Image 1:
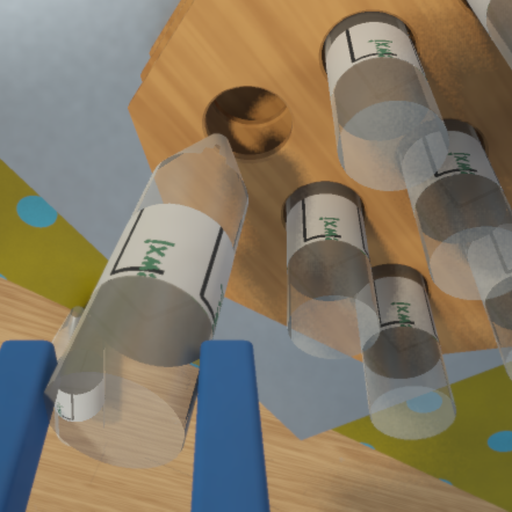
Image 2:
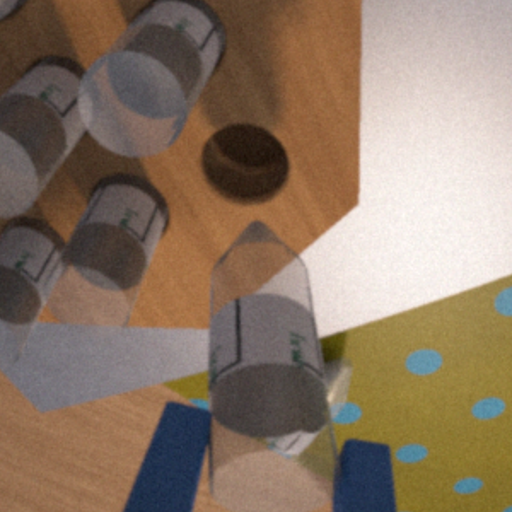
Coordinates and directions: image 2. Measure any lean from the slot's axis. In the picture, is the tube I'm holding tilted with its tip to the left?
Yes
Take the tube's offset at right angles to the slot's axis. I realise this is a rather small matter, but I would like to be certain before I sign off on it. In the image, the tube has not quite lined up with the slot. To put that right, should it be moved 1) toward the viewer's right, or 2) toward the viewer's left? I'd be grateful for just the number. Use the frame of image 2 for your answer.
2
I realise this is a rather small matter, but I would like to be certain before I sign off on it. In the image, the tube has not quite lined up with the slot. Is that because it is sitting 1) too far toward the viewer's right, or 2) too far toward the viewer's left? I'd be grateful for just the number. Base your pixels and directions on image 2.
1
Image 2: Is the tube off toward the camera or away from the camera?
away from the camera
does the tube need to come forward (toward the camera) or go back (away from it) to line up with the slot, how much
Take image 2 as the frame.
forward, 6.2 mm
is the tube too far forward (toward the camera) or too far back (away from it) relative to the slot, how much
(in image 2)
too far back, 6.2 mm
